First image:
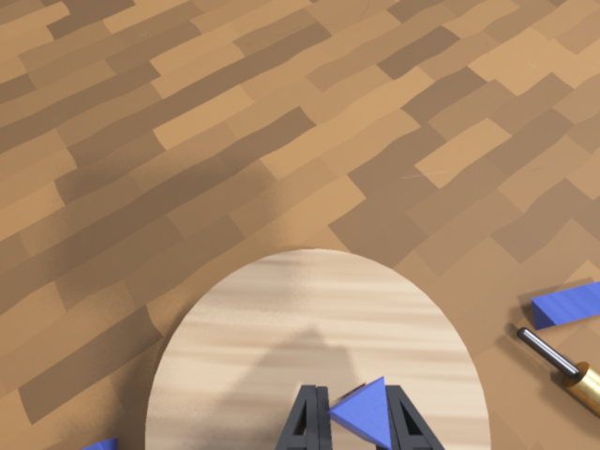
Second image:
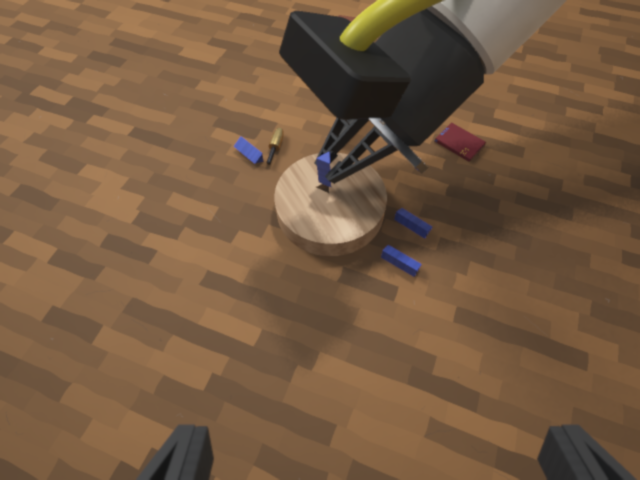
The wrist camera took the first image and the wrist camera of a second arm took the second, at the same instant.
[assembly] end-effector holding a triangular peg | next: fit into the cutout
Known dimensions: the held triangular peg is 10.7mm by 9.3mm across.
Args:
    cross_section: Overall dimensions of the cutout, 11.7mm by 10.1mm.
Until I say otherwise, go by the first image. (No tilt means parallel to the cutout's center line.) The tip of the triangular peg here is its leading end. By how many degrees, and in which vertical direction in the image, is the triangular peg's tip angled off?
3° down
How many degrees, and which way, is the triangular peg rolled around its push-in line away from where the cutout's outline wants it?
2° counterclockwise.
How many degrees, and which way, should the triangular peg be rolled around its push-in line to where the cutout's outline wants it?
2° clockwise.
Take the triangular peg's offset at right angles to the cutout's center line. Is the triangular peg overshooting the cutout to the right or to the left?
left
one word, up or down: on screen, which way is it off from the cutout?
down
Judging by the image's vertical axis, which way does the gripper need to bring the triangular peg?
Up
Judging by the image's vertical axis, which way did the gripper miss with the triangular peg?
Down
